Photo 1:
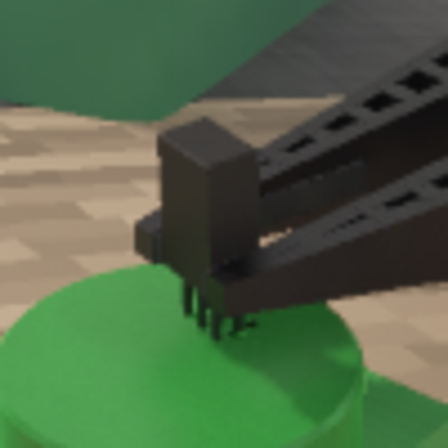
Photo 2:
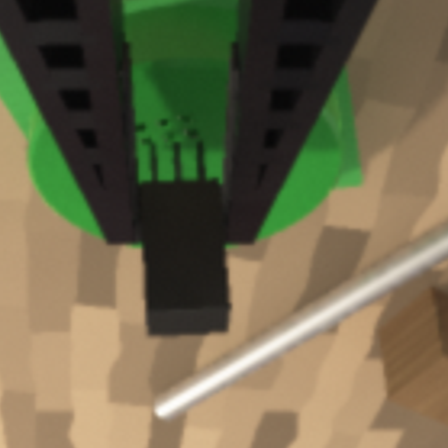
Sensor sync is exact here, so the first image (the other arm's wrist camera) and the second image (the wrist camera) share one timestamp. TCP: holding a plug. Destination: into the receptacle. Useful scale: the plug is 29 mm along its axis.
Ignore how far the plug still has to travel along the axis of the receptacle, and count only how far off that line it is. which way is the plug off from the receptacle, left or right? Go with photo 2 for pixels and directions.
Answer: right

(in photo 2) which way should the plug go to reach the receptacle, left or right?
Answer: left

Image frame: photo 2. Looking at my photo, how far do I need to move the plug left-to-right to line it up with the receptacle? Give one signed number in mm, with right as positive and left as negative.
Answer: -1.4 mm

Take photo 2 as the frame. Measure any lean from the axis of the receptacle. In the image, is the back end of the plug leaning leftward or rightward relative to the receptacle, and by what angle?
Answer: Rightward, 2°

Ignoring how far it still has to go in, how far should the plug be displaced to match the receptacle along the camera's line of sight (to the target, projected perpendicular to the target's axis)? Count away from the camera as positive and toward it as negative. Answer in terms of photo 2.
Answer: -3.0 mm

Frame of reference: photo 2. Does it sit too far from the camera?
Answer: Yes.

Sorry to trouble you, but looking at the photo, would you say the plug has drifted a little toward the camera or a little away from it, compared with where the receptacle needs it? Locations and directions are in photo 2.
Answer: away

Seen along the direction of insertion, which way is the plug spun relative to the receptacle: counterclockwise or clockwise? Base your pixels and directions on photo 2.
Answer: It's spun clockwise.
